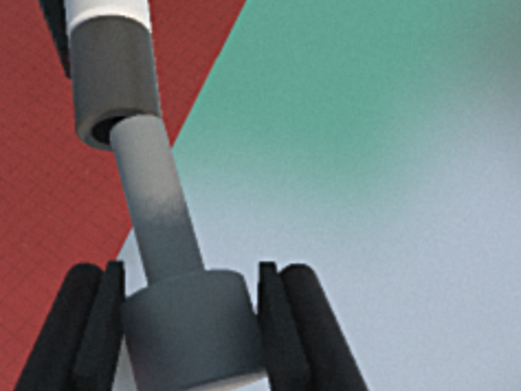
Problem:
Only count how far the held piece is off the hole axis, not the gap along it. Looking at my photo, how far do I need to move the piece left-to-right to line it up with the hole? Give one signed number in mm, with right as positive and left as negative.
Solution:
-2.8 mm
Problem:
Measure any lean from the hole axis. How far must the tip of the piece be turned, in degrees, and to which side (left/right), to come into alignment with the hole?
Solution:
8 degrees, right
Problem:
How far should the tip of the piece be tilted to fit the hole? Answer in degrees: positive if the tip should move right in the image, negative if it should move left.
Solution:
+8°
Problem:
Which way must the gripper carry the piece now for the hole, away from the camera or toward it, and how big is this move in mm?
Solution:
Away from the camera, 7.4 mm.
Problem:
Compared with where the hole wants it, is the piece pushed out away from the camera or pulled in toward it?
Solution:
Pulled in
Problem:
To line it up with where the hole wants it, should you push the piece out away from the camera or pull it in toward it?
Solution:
Push out
